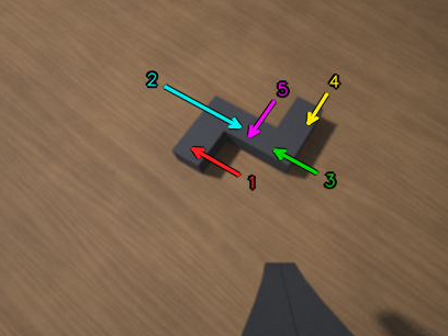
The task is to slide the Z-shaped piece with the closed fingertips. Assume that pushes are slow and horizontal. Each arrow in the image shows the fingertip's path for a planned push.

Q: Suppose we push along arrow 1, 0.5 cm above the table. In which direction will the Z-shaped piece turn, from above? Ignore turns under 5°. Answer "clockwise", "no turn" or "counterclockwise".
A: clockwise
